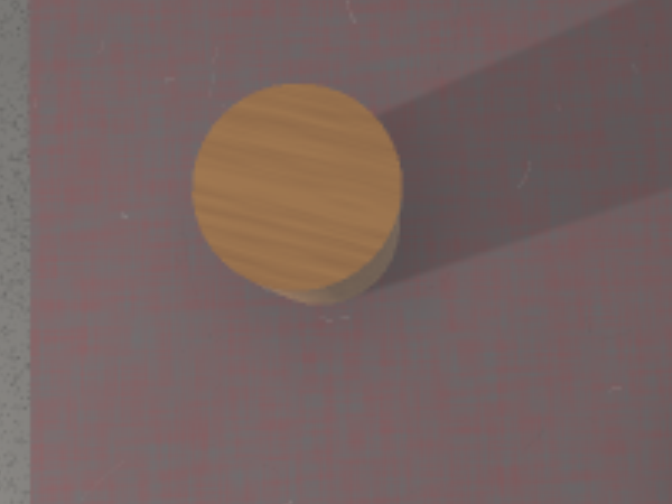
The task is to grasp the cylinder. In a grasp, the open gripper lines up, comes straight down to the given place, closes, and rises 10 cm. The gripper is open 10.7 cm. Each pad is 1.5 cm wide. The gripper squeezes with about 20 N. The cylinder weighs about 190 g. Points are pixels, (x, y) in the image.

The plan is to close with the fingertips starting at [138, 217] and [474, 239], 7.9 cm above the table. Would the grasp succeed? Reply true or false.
true
